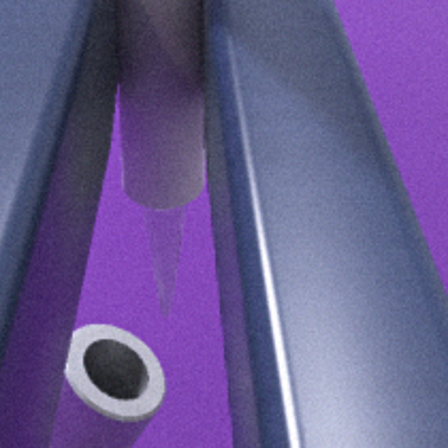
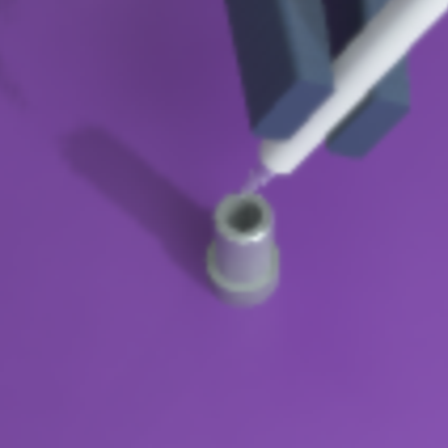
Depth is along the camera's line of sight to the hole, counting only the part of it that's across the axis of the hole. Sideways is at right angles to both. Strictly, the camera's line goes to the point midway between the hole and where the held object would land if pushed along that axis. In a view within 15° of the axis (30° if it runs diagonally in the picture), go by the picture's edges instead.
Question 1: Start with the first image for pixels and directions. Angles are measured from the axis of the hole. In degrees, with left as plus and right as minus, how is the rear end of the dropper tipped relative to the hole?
+25°

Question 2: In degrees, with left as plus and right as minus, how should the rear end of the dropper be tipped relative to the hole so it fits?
-25°

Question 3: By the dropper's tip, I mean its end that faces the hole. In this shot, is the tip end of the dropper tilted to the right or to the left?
It's tilted to the right.

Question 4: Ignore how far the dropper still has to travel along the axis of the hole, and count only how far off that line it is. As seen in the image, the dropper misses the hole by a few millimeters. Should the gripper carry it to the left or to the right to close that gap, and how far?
To the left, 1.1 mm

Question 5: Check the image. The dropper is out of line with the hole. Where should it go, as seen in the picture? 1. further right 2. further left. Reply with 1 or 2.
2

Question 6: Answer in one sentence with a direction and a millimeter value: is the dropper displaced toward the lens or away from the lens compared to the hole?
It is displaced 2.1 mm away from the lens.

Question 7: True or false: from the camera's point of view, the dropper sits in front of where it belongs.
False
